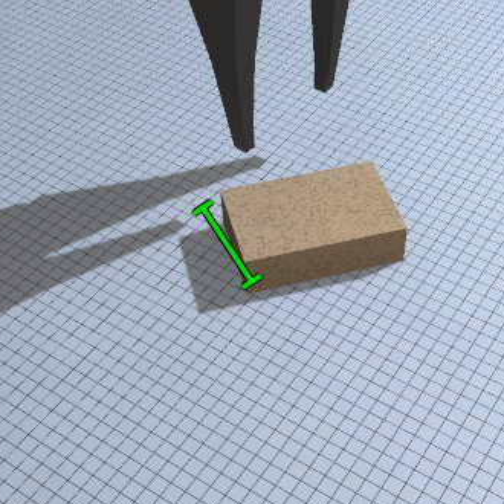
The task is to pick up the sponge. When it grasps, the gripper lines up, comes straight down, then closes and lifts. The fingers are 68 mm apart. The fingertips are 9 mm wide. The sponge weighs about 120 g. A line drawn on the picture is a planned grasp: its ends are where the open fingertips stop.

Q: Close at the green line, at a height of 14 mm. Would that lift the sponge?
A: No
